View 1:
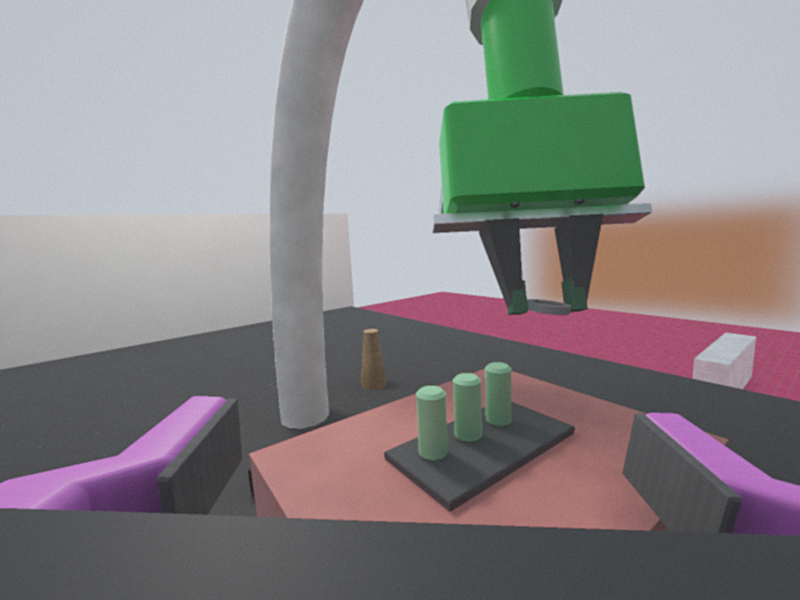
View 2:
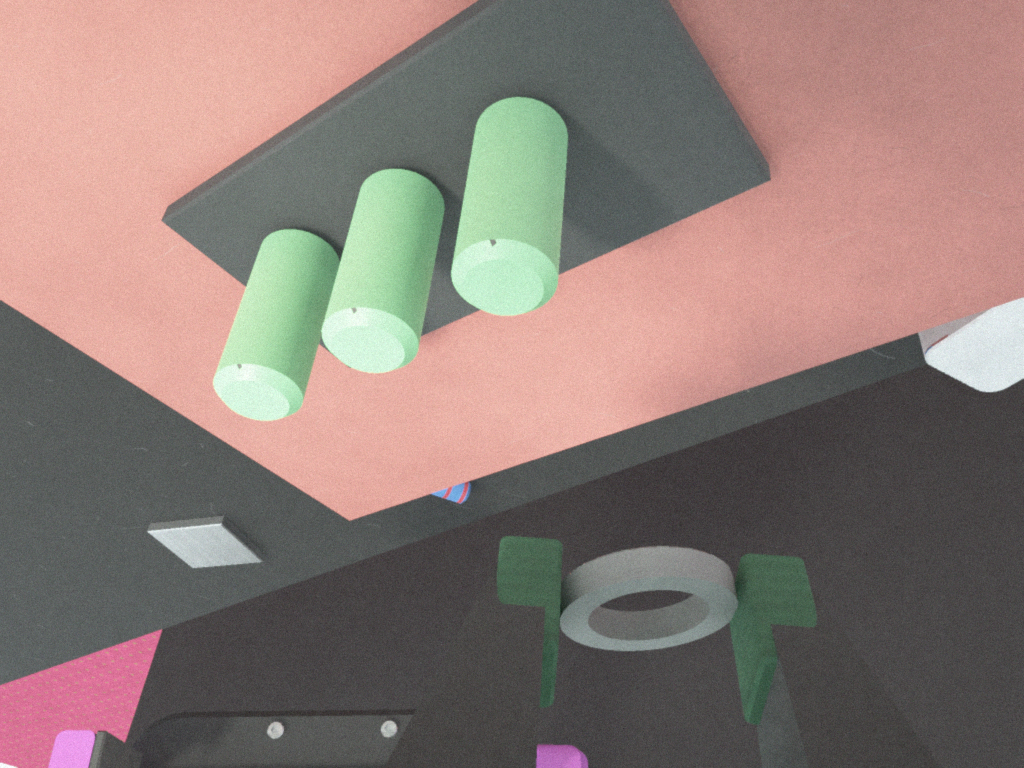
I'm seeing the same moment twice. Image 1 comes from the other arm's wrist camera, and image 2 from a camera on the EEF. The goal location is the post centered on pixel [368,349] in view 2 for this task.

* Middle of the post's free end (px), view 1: [466, 377]
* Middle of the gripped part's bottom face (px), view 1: [546, 310]
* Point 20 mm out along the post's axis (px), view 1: [466, 343]
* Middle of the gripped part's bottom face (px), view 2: [644, 586]
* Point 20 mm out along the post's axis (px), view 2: [344, 452]
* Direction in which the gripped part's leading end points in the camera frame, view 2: [-0.05, -0.79, 0.61]
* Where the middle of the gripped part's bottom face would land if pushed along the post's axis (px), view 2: [642, 374]
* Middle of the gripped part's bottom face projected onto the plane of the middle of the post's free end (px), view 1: [545, 374]

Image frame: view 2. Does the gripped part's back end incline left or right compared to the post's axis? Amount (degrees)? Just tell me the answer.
Right, 7°

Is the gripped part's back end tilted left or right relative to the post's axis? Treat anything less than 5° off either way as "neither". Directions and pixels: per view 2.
Right
